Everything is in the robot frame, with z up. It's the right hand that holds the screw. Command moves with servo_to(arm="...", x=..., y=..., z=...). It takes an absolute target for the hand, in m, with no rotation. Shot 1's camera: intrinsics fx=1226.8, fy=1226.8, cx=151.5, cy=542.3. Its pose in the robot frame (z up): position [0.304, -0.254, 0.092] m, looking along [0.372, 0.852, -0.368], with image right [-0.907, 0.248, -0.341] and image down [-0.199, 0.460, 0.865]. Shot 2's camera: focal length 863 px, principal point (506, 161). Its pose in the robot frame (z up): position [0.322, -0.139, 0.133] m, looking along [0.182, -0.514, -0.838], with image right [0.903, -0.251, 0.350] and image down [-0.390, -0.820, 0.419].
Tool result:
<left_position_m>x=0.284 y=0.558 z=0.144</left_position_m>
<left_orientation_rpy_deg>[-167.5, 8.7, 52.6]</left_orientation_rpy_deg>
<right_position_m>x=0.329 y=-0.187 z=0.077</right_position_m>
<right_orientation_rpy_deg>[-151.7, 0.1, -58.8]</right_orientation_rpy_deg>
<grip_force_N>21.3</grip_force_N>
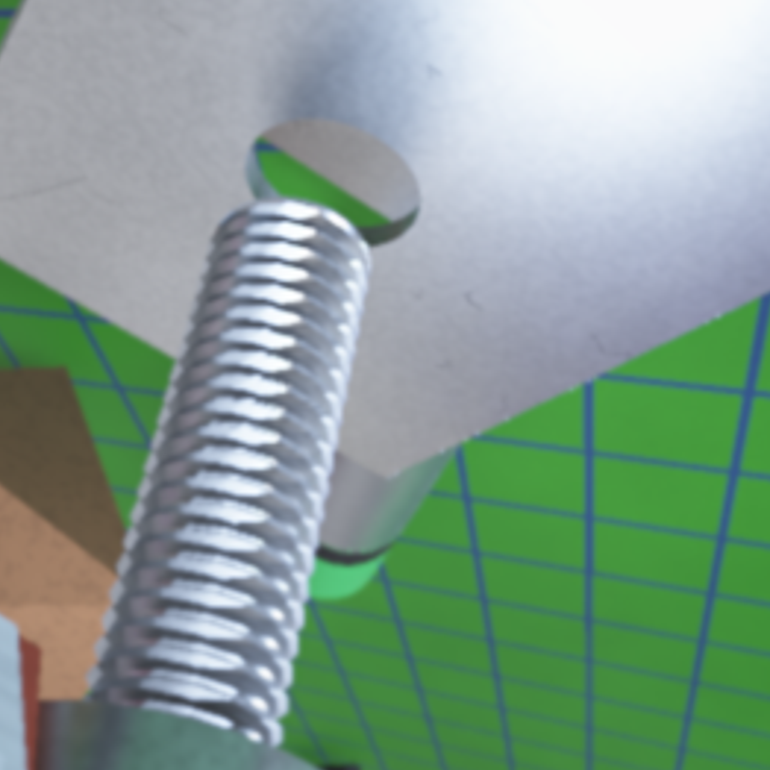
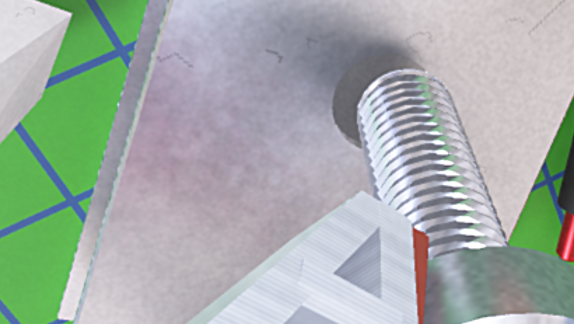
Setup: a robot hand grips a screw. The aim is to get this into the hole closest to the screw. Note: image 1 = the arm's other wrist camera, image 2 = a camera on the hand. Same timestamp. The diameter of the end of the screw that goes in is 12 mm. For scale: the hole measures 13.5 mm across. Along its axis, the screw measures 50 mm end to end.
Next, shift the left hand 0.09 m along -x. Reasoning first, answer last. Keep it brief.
Now at x=0.284 y=0.558 z=0.144
Move by x=-0.090 y=0.000 z=0.000
x: 0.284 - 0.090 = 0.194
y: 0.558 + 0.000 = 0.558
z: 0.144 + 0.000 = 0.144
=> servo_to(arm="left", x=0.194, y=0.558, z=0.144)
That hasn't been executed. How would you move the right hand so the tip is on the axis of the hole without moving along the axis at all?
servo_to(arm="right", x=0.327, y=-0.188, z=0.077)
